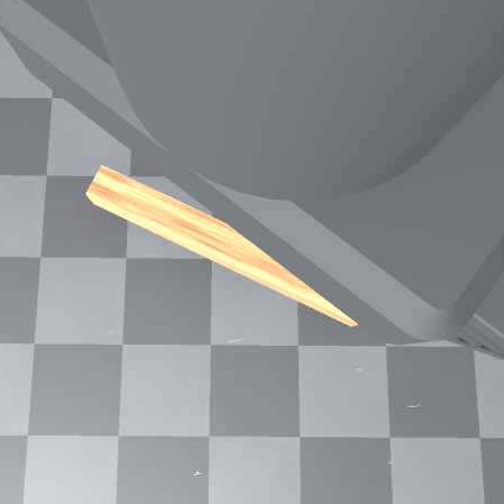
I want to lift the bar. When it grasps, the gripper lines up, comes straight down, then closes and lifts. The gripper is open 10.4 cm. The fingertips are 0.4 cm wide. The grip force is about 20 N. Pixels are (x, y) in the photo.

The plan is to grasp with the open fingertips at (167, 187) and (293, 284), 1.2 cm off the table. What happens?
A finger hits the bar on the way in.
